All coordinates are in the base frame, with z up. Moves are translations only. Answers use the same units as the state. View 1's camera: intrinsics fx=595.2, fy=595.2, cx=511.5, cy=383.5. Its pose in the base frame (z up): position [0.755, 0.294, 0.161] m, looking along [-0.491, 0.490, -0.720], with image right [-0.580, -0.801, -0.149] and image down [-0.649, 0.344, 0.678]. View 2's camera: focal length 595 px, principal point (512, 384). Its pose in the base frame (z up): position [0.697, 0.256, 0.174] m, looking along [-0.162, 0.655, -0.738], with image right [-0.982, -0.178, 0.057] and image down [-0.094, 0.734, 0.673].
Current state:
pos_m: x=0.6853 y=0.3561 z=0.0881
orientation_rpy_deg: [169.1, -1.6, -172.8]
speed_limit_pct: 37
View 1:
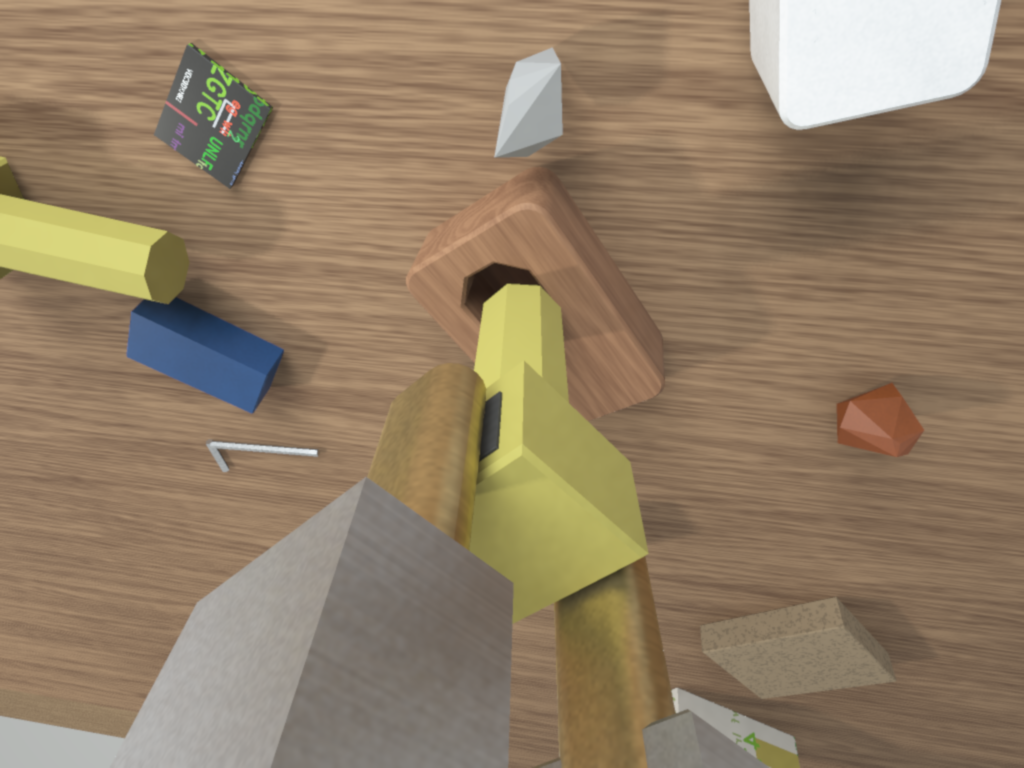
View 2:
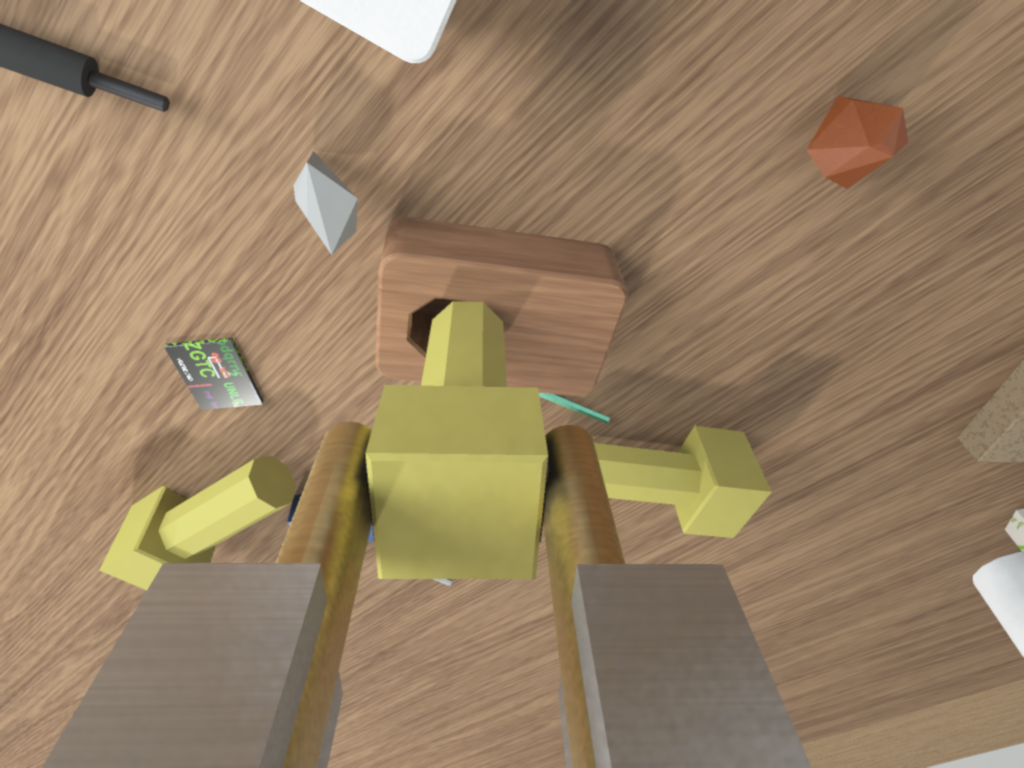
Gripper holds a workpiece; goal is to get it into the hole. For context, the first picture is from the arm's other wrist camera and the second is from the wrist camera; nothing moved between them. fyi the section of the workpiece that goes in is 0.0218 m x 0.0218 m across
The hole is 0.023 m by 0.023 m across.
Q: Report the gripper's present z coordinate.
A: 0.0881 m

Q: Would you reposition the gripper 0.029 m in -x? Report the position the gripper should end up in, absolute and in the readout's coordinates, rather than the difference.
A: x=0.6563 y=0.3561 z=0.0881

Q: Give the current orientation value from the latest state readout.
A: [169.1, -1.6, -172.8]
